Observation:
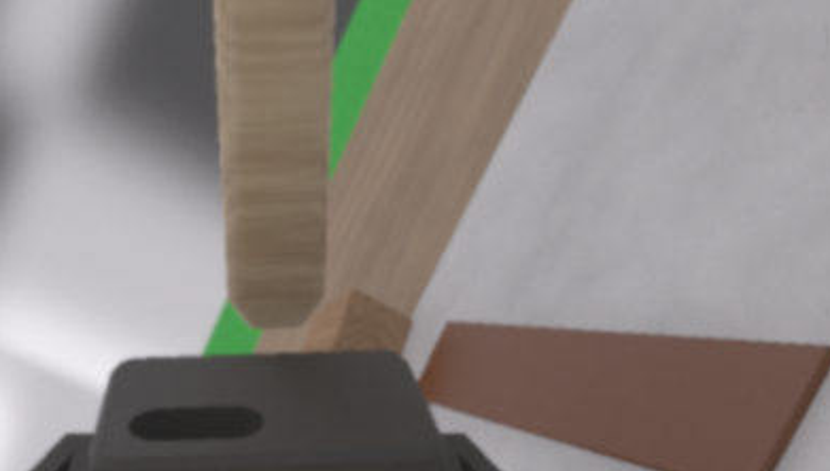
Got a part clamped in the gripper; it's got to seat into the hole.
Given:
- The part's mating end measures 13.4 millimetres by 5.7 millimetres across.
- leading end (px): (276, 323)
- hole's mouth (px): (196, 423)
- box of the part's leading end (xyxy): [247, 317, 305, 329]
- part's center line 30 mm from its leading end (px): (275, 82)
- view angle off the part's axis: 67.1 degrees
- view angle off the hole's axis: 60.1 degrees

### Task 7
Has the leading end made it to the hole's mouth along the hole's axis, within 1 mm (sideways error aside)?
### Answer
yes
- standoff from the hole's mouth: 0.000 m
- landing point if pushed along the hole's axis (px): (276, 324)

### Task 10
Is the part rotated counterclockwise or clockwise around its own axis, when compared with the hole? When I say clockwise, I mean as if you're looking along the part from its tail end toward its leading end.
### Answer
counterclockwise

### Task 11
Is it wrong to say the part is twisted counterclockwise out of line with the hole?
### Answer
No

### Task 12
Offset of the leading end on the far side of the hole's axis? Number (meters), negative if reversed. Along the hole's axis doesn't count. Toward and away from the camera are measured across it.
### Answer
0.027

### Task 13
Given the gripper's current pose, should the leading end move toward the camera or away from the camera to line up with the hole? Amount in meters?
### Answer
toward, 0.027 m

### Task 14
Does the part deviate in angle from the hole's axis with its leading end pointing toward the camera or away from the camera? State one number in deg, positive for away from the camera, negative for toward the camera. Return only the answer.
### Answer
0.0
